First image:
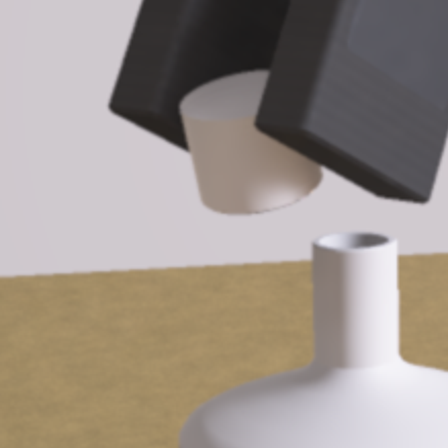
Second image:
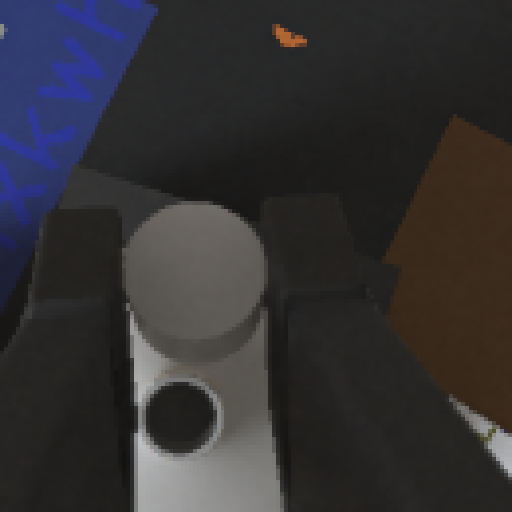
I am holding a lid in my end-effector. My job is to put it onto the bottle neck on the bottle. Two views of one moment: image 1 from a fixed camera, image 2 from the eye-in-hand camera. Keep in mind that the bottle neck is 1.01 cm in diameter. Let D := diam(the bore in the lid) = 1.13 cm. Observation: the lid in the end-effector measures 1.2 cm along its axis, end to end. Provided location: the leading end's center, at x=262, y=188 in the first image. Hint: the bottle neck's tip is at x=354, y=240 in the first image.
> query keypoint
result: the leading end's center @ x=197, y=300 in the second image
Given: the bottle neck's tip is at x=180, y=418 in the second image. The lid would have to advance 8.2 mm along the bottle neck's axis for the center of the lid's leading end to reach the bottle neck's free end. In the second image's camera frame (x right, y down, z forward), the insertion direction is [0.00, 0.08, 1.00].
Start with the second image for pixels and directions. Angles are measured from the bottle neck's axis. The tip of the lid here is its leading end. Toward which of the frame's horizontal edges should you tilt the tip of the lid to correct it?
Toward the top edge

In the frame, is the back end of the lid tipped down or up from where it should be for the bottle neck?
up

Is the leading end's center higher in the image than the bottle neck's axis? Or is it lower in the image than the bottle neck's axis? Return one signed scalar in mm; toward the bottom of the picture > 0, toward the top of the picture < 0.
-13.3

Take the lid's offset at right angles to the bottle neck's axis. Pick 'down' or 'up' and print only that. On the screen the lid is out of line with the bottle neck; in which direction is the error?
up

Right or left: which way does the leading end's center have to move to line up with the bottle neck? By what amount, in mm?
1.9 mm left

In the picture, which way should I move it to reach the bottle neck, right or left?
left
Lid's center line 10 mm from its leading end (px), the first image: x=245, y=107
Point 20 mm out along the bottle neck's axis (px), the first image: x=351, y=73
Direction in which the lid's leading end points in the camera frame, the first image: [0.15, 0.92, 0.36]
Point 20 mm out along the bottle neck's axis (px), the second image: x=177, y=435
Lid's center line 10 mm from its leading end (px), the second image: x=194, y=274
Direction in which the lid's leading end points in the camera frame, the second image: [0.03, 0.34, 0.94]
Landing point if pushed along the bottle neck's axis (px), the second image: x=197, y=300
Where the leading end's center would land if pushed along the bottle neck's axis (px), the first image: x=264, y=259

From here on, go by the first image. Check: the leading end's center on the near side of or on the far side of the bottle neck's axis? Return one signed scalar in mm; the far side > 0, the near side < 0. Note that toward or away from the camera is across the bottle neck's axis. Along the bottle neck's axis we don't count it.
-8.3

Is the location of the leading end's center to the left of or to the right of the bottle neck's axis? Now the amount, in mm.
10.5 mm left

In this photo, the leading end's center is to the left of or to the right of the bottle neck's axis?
Left
